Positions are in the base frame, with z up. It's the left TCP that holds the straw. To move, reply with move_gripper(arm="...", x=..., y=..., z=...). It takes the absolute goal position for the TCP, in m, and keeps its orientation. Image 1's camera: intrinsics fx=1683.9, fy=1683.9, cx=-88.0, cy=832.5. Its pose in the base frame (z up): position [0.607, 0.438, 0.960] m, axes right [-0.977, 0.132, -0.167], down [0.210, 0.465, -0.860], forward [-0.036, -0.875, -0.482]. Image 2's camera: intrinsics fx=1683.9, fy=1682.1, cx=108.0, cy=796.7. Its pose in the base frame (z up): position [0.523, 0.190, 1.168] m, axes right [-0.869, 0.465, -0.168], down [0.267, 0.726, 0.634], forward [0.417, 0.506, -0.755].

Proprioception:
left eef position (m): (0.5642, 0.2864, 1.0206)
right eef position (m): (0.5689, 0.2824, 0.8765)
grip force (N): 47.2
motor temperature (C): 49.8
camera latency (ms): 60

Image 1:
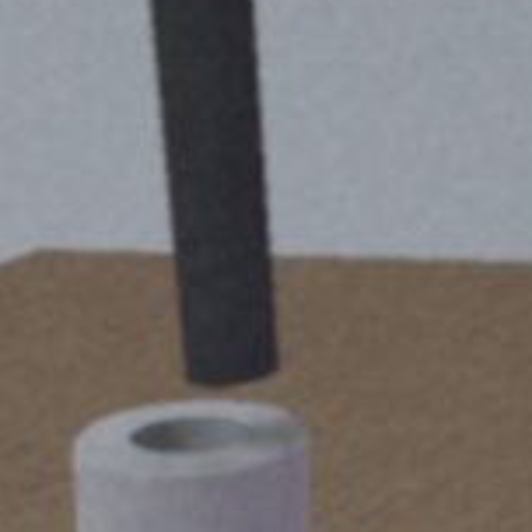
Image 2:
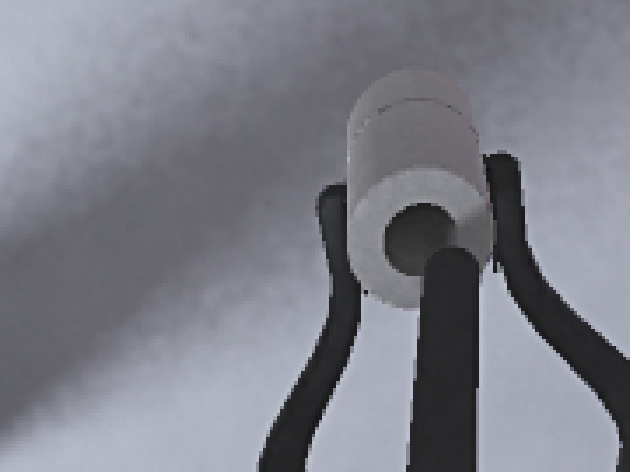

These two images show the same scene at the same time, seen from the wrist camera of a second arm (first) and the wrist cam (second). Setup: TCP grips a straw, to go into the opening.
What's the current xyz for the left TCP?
(0.5642, 0.2864, 1.0206)

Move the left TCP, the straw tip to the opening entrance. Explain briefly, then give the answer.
Now at (0.5642, 0.2864, 1.0206)
Move by (0.0033, -0.0045, -0.0063)
x: 0.5642 + 0.0033 = 0.5675
y: 0.2864 - 0.0045 = 0.2819
z: 1.0206 - 0.0063 = 1.0143
So: move_gripper(arm="left", x=0.5675, y=0.2819, z=1.0143)
